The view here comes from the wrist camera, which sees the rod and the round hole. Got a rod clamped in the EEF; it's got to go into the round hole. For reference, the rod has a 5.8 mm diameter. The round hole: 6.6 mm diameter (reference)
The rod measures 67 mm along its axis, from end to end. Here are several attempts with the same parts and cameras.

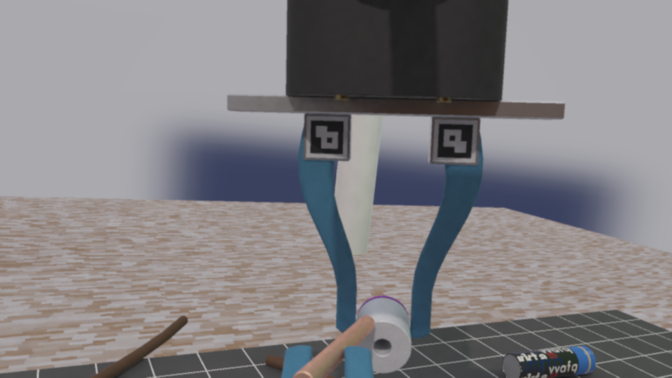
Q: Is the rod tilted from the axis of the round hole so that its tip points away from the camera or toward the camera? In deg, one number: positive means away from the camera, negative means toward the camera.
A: 12.5
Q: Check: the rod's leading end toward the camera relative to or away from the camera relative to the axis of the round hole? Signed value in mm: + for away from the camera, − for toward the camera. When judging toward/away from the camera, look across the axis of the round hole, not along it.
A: -10
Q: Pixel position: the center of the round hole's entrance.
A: (382, 347)
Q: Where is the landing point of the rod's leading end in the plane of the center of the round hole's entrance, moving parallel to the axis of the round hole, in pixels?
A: (367, 322)

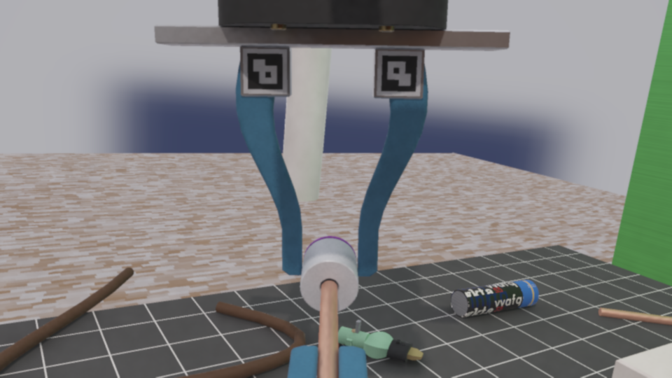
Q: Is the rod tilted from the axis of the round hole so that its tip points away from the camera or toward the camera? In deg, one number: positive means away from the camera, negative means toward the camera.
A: 0.0
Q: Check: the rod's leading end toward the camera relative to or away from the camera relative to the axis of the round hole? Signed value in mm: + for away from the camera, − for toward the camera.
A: 0
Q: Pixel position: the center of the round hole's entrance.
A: (329, 287)
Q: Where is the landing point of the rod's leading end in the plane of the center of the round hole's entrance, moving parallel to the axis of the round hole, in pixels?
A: (329, 287)

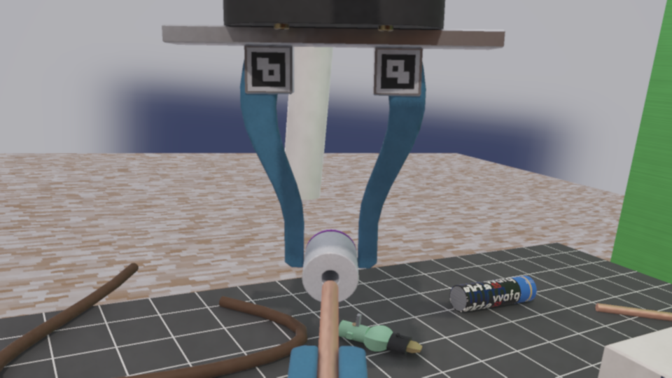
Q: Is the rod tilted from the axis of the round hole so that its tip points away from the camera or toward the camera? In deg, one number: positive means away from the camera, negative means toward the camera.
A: 0.0
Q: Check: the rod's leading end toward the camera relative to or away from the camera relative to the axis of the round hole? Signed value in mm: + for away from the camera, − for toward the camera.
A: 0
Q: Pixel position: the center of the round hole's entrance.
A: (330, 278)
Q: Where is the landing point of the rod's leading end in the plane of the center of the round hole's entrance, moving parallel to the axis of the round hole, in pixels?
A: (330, 278)

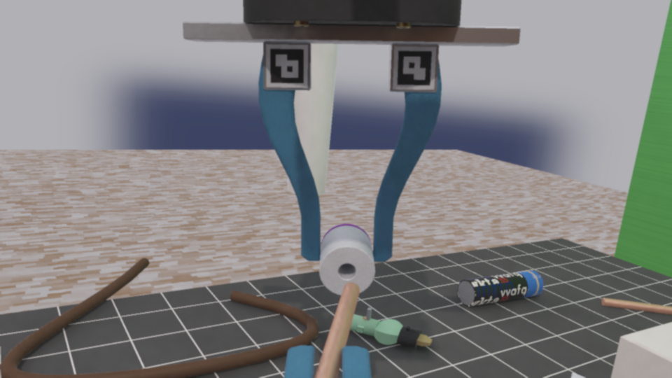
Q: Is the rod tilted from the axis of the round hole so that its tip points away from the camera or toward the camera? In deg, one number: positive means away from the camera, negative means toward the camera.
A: 1.4
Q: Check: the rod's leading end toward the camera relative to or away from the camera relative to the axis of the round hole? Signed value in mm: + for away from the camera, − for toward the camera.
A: 1
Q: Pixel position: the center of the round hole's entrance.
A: (347, 271)
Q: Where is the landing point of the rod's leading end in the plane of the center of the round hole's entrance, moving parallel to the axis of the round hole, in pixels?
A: (351, 274)

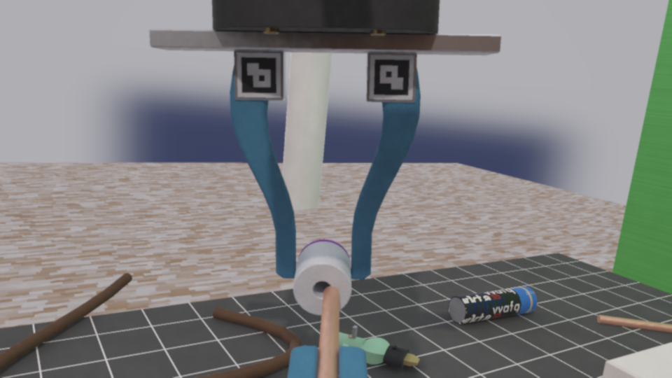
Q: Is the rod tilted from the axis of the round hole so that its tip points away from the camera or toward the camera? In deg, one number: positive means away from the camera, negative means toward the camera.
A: 2.1
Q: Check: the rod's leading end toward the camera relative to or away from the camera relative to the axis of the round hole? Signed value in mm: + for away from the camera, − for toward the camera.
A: 1
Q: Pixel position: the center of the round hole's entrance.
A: (322, 290)
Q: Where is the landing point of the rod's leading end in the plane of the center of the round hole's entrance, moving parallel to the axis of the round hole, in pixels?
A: (331, 292)

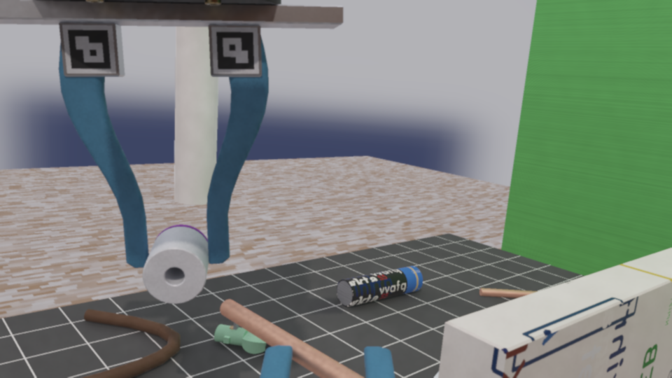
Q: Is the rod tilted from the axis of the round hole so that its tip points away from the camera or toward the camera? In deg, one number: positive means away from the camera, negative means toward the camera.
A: 10.9
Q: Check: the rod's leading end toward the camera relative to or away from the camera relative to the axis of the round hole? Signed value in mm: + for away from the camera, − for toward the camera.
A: 6
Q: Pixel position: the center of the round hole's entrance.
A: (174, 276)
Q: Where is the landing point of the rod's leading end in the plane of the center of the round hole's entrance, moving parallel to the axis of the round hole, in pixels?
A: (227, 299)

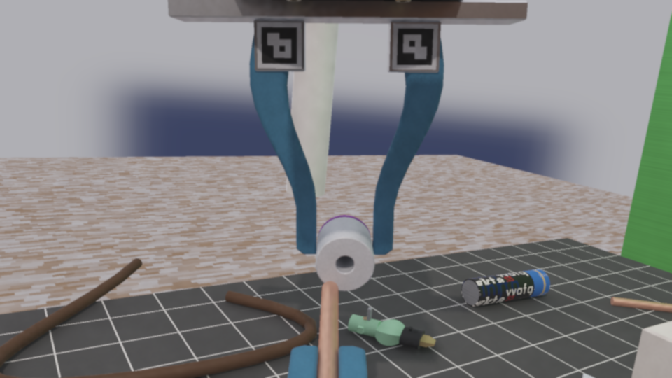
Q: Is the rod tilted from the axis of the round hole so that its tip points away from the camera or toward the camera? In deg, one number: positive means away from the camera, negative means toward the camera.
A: 0.0
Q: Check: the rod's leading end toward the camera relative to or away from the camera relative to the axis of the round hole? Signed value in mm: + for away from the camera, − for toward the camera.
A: 9
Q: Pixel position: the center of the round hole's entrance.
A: (345, 264)
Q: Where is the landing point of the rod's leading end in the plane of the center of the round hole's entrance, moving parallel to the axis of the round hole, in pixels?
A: (330, 287)

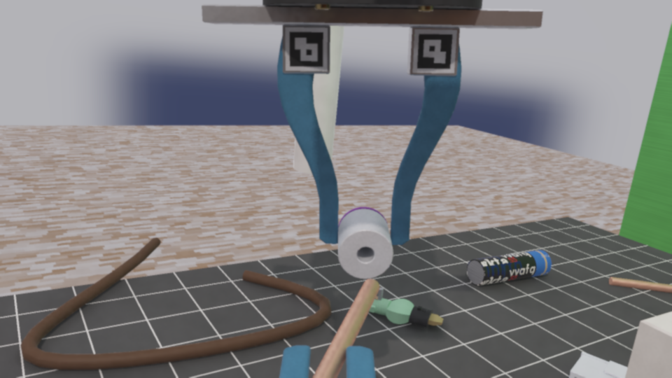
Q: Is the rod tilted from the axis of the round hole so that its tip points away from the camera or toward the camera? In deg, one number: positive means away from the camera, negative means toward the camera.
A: 2.4
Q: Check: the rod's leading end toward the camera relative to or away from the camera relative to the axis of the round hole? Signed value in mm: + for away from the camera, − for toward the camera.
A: 4
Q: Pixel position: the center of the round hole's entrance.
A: (365, 255)
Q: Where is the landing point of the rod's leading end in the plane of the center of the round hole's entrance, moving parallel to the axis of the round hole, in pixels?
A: (369, 263)
